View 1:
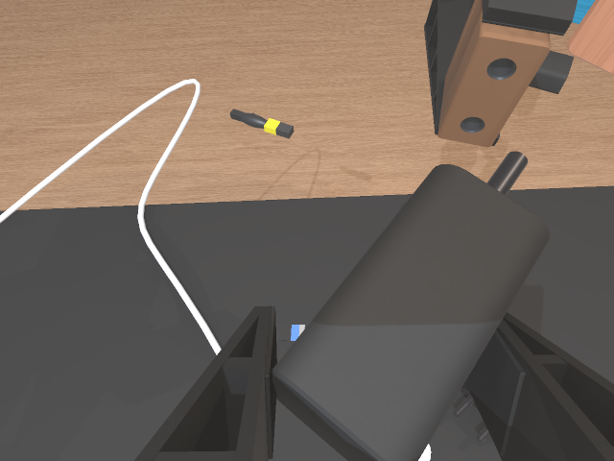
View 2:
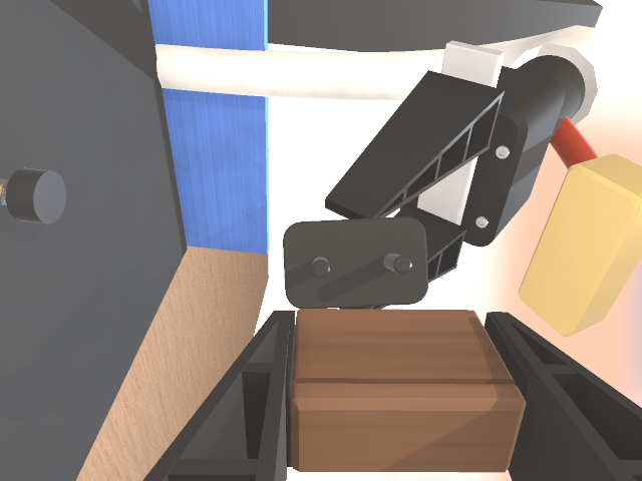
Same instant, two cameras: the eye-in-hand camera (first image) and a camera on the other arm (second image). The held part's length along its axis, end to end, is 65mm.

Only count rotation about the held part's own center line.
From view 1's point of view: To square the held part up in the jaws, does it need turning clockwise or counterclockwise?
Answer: Counterclockwise
